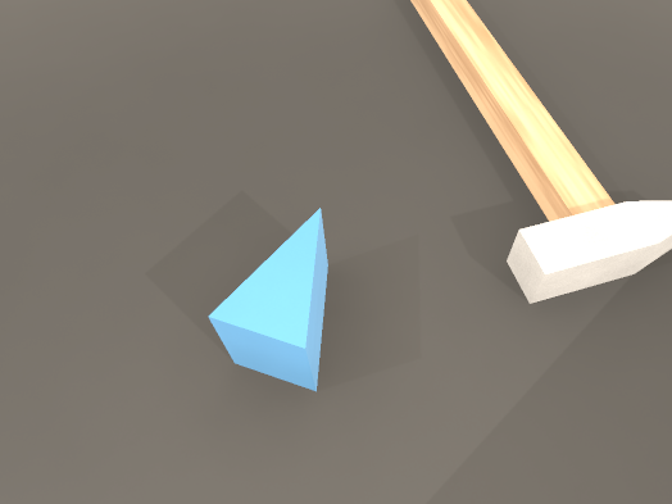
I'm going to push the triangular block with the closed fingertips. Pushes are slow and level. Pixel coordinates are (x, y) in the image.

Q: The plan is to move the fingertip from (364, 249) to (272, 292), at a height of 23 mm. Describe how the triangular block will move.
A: It slides, and turns counterclockwise by about 45° (seen from above).
